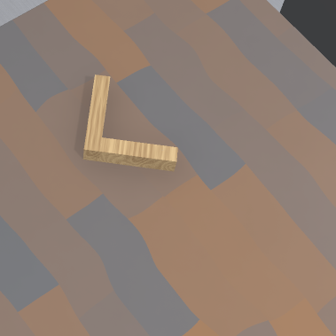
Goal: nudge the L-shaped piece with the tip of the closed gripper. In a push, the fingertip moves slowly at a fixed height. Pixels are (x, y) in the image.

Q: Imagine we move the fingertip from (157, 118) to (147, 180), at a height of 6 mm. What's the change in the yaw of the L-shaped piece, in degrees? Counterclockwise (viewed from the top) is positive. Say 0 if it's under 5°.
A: -37
